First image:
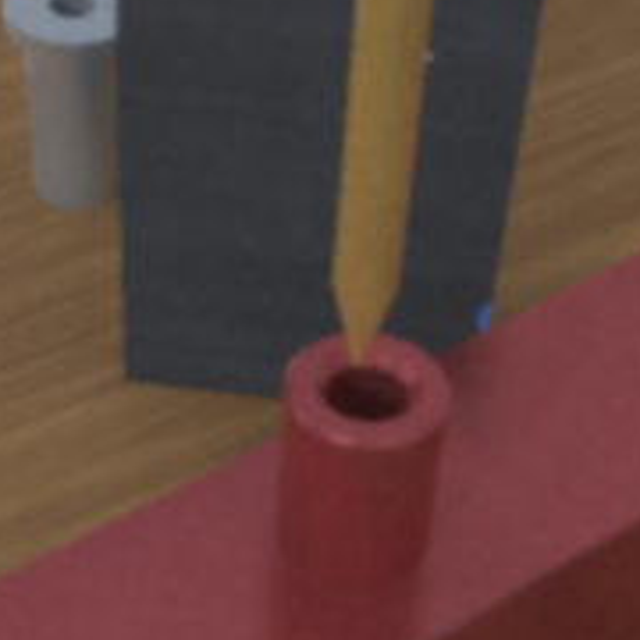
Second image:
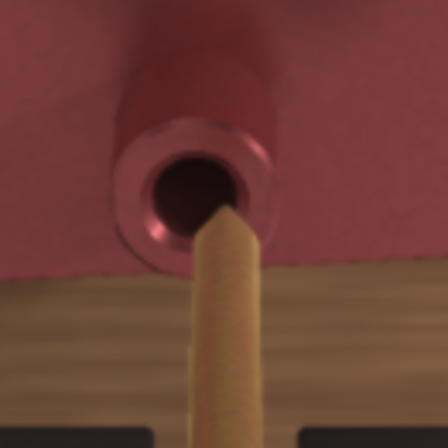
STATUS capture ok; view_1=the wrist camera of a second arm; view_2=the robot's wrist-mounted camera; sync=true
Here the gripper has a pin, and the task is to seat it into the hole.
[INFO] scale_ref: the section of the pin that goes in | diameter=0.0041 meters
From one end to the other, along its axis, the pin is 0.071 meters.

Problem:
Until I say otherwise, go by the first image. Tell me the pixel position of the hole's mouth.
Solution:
(368, 385)
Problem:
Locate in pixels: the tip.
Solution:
(357, 360)
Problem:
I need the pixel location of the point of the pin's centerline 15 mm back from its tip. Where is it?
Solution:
(378, 158)
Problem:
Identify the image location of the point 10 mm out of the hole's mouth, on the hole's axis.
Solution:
(381, 261)
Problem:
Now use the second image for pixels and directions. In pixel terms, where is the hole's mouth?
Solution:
(194, 202)
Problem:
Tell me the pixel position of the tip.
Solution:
(225, 209)
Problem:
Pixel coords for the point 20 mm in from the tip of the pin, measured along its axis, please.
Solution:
(225, 343)
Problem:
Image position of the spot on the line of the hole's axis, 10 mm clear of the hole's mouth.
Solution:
(193, 263)
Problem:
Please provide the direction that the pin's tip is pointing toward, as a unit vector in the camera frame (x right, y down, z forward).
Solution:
[0.00, -0.53, 0.85]
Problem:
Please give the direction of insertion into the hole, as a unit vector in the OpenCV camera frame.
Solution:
[0.00, -0.53, 0.85]
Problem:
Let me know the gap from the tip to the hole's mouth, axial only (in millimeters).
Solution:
3.8
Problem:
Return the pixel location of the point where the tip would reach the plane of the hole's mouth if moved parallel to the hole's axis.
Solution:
(225, 187)
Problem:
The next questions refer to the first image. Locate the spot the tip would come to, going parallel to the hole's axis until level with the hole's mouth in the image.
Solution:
(352, 405)
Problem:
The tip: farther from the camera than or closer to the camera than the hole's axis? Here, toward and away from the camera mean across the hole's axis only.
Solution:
closer
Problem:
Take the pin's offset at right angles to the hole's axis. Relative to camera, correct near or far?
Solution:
Far
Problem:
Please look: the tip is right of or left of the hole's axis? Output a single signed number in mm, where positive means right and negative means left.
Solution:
-0.9
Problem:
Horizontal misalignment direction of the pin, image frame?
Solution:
left
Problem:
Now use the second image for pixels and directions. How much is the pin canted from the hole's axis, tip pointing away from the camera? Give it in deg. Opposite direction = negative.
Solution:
0
